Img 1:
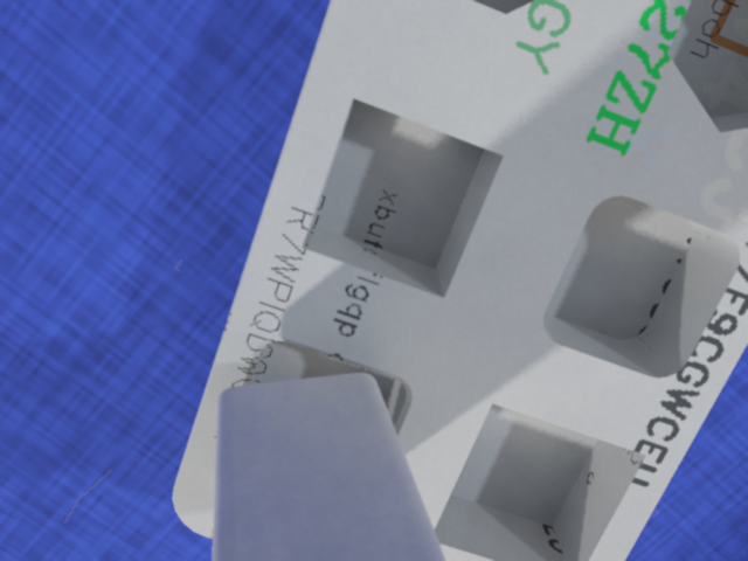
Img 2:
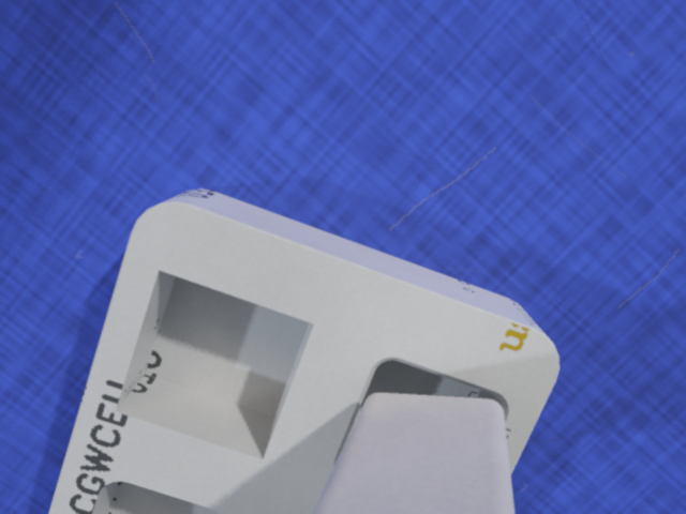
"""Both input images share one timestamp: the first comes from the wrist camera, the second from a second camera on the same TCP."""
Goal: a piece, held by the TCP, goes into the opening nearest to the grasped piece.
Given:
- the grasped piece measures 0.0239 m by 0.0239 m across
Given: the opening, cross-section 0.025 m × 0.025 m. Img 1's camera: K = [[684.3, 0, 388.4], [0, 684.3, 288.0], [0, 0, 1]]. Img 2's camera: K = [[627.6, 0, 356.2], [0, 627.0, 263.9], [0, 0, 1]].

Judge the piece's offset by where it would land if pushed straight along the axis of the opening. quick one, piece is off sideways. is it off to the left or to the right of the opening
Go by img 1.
to the left
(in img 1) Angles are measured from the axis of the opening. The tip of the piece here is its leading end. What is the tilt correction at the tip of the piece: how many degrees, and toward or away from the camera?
2° away from the camera
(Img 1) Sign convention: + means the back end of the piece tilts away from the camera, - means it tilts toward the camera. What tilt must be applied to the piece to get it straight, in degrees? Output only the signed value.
-2
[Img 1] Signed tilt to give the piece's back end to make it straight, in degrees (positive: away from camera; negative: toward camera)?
-2°
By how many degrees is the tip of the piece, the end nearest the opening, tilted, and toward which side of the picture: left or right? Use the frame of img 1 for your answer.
12° to the left
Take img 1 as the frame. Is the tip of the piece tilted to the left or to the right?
The tip is tilted to the left.
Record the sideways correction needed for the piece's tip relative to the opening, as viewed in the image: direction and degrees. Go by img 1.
Right, 12°
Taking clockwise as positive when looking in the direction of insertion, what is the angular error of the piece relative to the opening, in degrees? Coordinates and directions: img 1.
-21°
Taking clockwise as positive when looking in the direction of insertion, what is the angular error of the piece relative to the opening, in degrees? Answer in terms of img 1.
-21°
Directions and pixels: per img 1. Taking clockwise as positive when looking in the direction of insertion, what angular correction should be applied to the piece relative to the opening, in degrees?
21°
